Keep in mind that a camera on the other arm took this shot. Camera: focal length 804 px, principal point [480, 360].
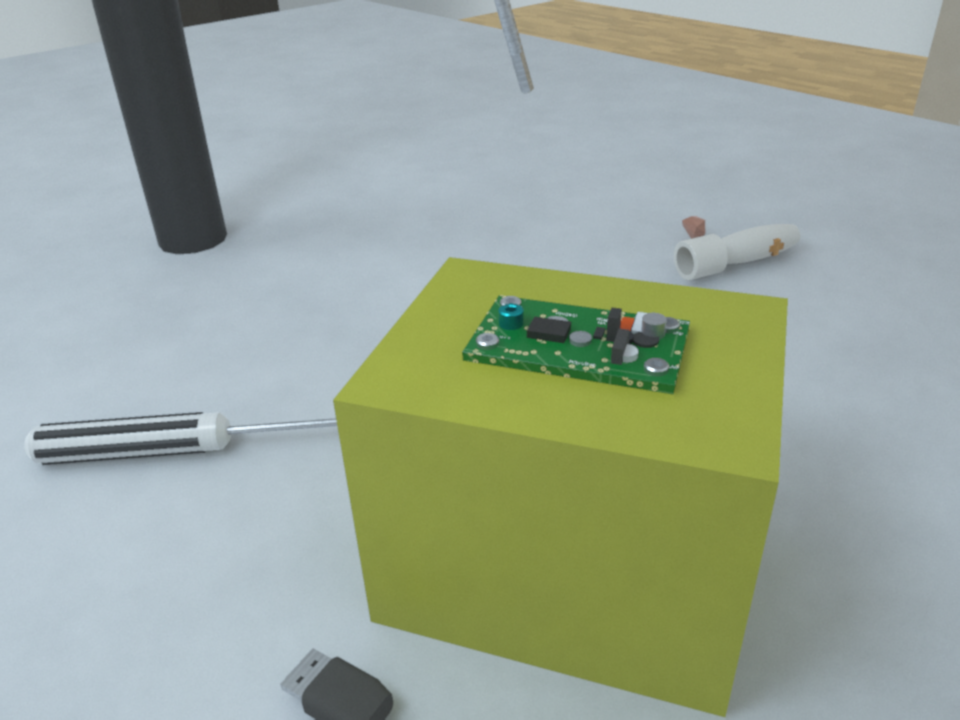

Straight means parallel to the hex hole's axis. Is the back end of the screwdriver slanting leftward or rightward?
It slants leftward.

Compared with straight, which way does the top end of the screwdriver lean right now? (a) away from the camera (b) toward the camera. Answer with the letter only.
b

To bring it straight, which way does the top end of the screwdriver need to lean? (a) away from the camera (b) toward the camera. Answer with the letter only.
a

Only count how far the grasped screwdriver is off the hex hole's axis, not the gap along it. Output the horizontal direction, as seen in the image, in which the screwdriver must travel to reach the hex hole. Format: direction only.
left

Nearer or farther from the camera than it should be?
farther

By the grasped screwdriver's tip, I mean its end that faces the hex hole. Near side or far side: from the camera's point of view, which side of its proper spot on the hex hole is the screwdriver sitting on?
Far side
